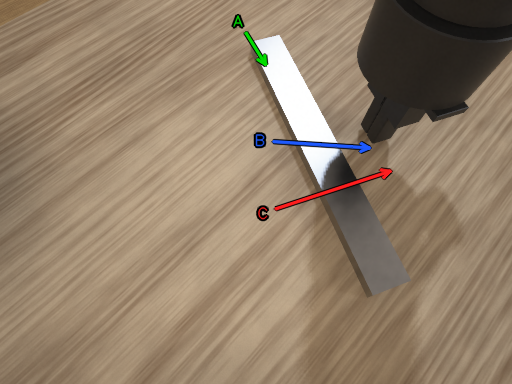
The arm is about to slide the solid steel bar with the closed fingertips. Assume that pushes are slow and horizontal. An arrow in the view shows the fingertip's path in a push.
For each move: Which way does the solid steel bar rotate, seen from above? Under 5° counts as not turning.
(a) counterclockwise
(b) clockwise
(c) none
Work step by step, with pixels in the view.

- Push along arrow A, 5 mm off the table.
Center of mass: (316, 145)
Path: (246, 33) to (265, 64)
The line of the push goes through the center of mass.
That leaves almost no lever to turn it.
Answer: c
